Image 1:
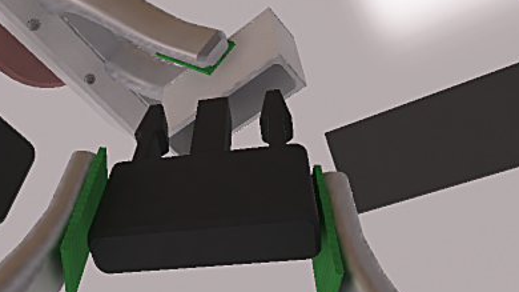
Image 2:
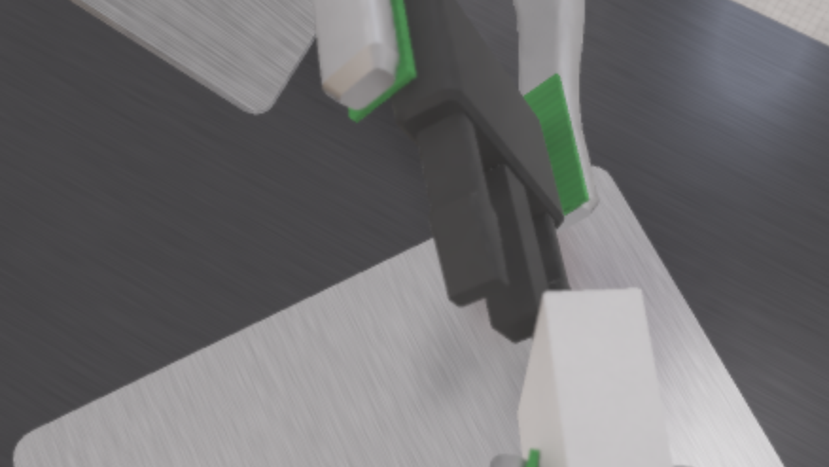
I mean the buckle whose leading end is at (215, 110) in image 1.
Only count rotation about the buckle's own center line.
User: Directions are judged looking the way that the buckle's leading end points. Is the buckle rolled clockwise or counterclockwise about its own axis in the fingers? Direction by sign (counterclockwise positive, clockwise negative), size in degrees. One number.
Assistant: 13.4

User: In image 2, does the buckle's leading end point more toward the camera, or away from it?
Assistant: toward

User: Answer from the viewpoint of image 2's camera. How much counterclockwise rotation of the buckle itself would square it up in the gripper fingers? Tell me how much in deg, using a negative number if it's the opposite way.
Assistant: 13.4
